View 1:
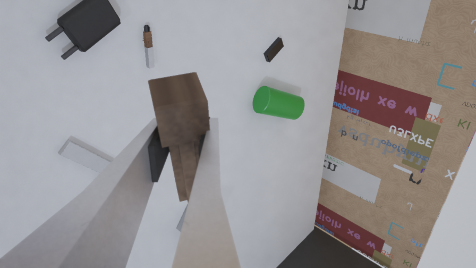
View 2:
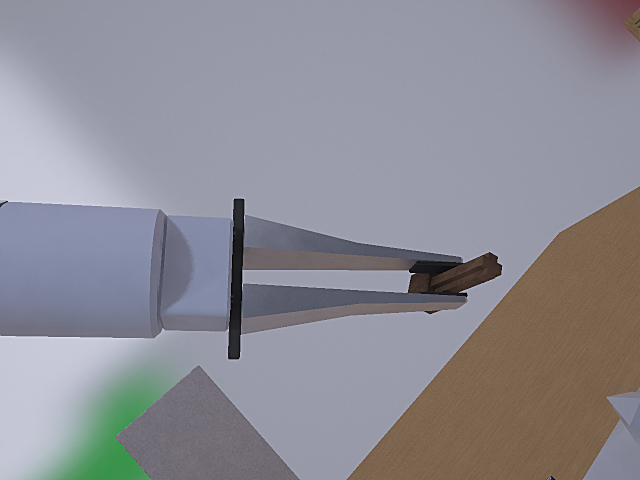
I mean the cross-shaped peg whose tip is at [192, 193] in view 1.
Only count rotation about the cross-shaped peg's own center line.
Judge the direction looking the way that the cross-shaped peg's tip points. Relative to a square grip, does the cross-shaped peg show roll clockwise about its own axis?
No

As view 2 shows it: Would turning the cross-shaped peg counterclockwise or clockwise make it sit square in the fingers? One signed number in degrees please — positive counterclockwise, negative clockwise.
17

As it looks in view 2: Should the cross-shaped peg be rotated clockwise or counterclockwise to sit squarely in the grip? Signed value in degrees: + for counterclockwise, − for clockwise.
17
